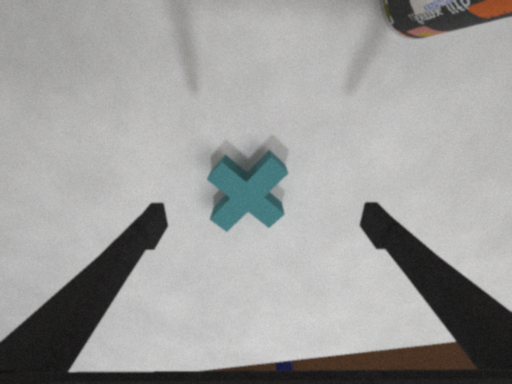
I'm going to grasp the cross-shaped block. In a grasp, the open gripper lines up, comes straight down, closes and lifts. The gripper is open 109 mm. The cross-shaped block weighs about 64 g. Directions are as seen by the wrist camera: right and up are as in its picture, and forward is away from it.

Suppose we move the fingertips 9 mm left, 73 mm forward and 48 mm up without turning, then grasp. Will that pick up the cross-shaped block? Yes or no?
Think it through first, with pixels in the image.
Open fingertips: [188, 151] and [312, 151]
Their height above the table: 14 mm
Way in: clear.
The fingers overlap it by 10 mm from their tips.
They only catch its edge, so the first finger pushes it aside.
Answer: No
